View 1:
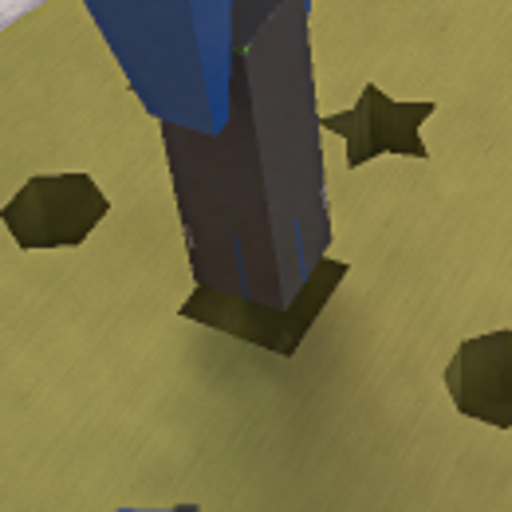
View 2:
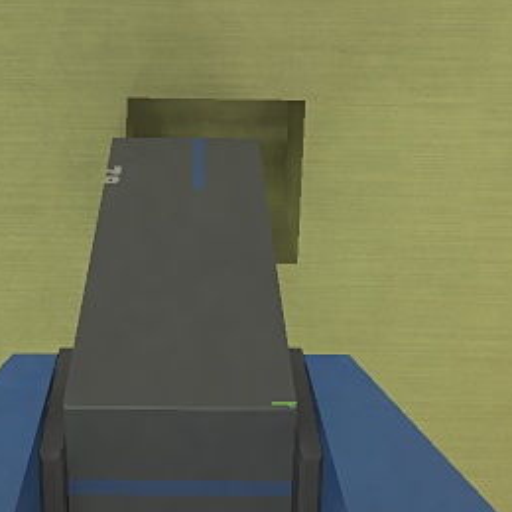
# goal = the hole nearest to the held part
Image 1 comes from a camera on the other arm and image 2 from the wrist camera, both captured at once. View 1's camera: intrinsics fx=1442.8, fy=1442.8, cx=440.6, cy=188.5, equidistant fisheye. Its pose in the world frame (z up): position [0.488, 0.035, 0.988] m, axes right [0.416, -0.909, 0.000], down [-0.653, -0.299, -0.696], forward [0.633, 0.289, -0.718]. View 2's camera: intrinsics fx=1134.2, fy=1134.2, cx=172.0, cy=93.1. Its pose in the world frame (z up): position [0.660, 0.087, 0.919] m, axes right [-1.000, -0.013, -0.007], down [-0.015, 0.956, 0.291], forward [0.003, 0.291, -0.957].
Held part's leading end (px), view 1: (263, 261)
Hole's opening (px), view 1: (264, 289)
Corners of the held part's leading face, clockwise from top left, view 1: (244, 213), (332, 241), (285, 313), (194, 282)
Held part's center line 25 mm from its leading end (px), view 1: (249, 179)
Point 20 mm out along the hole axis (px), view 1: (255, 227)
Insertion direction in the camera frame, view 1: [0.00, 0.70, 0.72]
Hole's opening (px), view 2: (213, 182)
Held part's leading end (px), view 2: (185, 203)
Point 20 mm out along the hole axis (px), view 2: (217, 233)
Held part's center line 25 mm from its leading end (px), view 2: (183, 279)
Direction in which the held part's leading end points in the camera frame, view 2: [0.02, -0.32, 0.95]
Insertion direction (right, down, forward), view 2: [0.01, -0.29, 0.96]
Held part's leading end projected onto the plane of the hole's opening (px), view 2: (185, 195)
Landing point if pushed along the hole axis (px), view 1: (265, 271)
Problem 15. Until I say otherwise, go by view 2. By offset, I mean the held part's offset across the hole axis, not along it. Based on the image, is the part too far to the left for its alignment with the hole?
Yes
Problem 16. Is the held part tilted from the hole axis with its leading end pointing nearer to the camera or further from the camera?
Nearer
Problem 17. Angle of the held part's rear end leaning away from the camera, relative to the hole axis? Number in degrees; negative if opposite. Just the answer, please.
2
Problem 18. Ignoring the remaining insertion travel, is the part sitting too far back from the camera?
Yes.
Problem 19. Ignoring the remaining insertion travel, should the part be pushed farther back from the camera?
No.
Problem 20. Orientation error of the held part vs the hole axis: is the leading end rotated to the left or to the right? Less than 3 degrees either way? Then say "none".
none
